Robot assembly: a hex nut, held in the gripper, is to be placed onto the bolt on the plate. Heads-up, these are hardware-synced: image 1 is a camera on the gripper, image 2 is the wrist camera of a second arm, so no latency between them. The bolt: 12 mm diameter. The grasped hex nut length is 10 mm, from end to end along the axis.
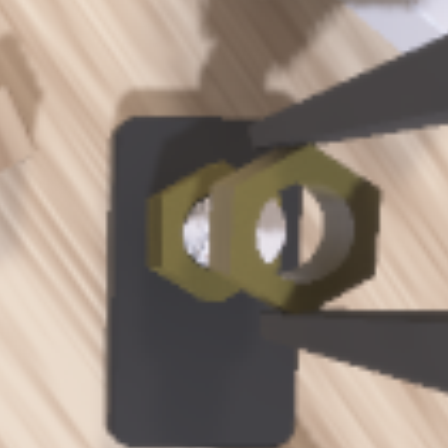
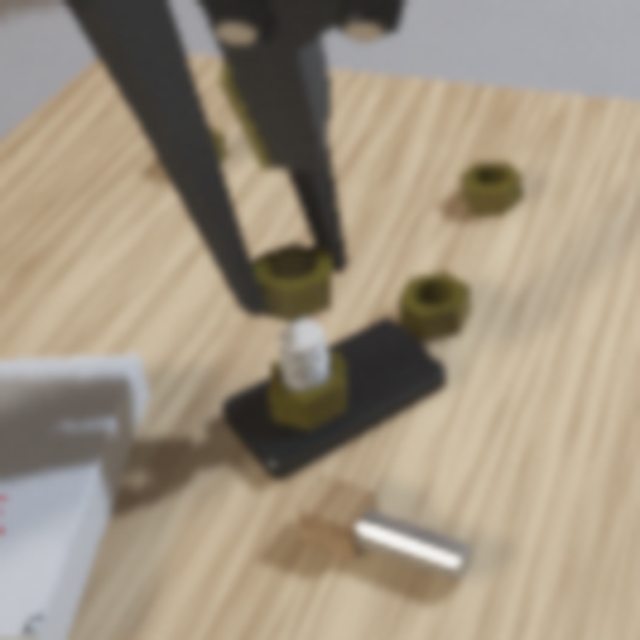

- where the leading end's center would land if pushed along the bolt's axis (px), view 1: (249, 229)
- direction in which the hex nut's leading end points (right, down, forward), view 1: [-0.05, -0.15, 0.99]
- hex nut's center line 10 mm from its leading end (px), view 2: (292, 266)
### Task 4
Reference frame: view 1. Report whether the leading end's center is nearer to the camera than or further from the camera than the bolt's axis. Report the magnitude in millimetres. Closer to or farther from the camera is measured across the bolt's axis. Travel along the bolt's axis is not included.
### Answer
0 mm
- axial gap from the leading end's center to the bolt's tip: 12 mm
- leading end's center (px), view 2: (293, 298)
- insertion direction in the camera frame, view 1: [-0.05, -0.06, 1.00]
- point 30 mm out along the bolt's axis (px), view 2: (285, 241)
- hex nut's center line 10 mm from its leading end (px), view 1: (304, 232)
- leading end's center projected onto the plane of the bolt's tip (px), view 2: (299, 334)
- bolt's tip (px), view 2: (300, 334)
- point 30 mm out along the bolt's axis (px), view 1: (329, 223)
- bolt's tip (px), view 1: (248, 230)
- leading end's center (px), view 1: (277, 227)
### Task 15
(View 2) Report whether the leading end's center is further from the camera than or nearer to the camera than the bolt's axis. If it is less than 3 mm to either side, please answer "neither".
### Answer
neither
